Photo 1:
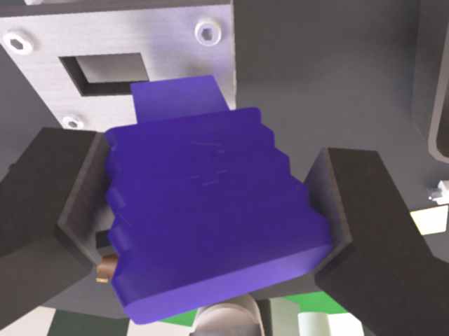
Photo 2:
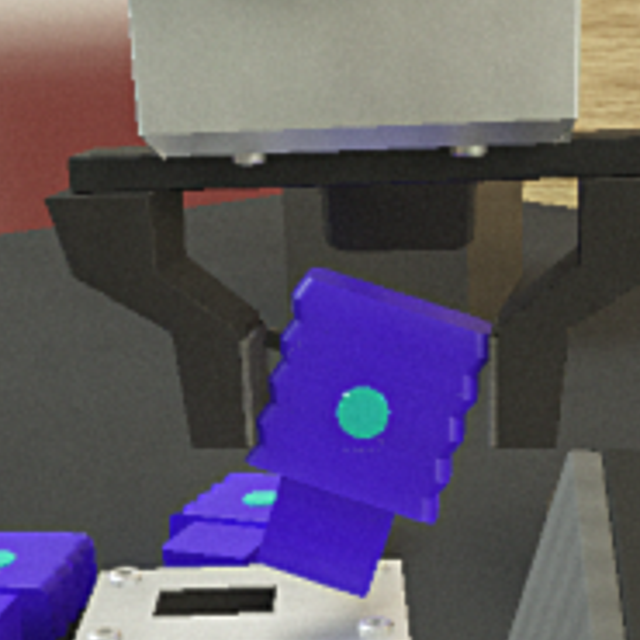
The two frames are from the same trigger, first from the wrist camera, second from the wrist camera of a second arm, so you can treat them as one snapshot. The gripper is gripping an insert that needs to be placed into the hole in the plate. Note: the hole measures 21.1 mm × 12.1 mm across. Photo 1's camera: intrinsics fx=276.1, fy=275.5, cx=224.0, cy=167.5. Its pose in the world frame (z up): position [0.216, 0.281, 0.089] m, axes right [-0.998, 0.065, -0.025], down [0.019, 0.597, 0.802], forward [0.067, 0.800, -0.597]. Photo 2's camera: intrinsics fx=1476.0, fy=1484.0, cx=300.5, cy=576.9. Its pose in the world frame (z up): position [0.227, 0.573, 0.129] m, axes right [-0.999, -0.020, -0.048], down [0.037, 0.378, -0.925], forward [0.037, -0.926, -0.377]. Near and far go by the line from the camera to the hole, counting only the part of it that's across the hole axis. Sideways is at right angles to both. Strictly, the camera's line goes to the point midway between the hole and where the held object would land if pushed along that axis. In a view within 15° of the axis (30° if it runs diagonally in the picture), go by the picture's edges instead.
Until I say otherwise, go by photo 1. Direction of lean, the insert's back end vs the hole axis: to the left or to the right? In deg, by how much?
right, 15.7°
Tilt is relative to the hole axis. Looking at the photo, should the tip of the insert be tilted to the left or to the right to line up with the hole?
To the right.
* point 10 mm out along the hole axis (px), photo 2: [211, 550]
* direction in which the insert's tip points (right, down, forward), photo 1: [-0.30, -0.74, 0.60]
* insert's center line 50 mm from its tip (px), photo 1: [234, 283]
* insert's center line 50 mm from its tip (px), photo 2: [399, 302]
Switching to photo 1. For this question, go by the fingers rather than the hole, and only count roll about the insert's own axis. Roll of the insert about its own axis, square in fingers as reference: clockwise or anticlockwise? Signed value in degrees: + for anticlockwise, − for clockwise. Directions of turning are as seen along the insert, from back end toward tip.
+0.6
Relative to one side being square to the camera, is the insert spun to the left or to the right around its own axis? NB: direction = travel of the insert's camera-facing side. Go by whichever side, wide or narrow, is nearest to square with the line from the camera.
right
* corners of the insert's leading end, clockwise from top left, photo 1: [132, 83], [210, 74], [209, 108], [140, 118]
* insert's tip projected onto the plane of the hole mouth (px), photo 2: [316, 603]
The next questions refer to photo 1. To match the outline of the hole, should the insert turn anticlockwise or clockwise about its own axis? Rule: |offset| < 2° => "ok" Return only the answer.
anticlockwise
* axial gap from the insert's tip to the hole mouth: 6.3 mm
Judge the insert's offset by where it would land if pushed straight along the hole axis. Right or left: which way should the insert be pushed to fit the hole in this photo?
It should be pushed to the left.
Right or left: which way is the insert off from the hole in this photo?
It's off to the right.
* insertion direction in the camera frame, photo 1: [0.03, -0.80, 0.60]
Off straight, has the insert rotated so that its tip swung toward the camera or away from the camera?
Away from the camera
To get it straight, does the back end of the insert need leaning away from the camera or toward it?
Away from the camera
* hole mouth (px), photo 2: [215, 601]
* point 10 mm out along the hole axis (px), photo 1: [97, 100]
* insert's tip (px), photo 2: [315, 571]
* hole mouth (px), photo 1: [108, 76]
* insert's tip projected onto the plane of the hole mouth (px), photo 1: [177, 82]
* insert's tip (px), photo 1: [174, 97]
